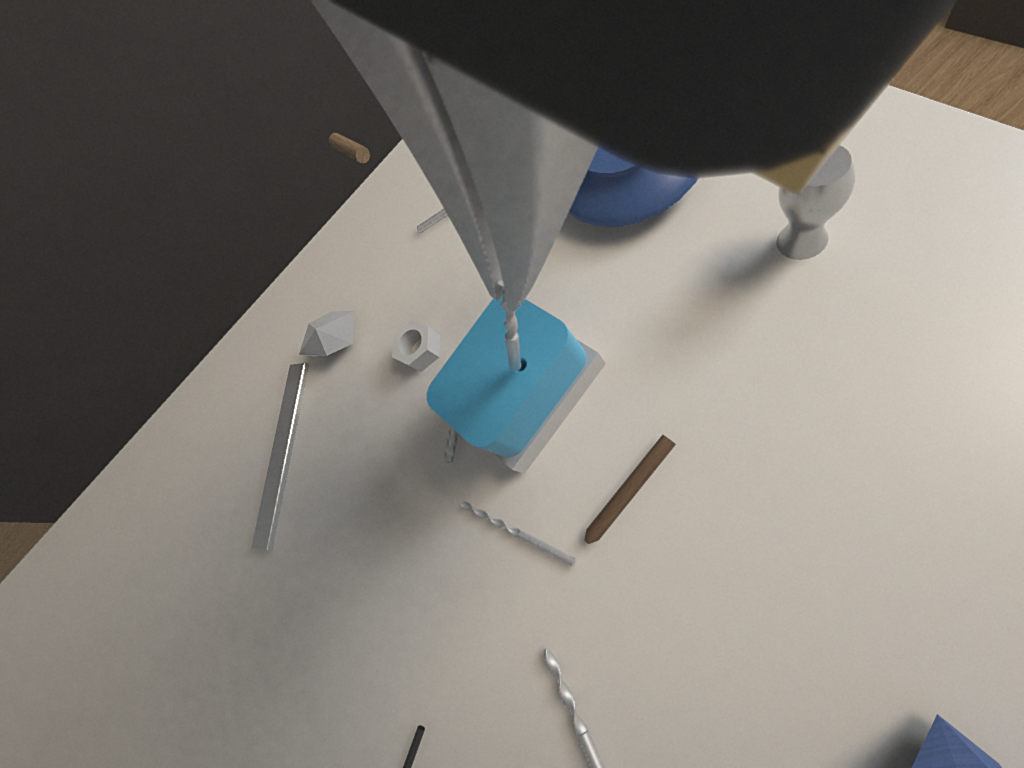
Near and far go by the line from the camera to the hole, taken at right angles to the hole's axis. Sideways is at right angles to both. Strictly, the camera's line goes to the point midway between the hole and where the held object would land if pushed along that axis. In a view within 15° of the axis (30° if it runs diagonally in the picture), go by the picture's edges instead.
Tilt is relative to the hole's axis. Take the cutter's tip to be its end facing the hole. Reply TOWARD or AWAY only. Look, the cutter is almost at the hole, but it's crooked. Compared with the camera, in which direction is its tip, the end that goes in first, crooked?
AWAY

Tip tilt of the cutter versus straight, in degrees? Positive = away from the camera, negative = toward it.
+12°

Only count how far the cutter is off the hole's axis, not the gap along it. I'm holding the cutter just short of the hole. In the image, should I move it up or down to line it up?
up

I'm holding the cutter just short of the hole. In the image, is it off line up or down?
down

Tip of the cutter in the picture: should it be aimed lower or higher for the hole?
higher

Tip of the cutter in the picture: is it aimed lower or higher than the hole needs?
lower

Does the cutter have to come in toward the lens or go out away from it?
out

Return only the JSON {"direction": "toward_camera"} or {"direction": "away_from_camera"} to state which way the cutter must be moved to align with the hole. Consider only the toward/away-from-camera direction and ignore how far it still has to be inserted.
{"direction": "away_from_camera"}

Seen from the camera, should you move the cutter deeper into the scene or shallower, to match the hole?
Deeper
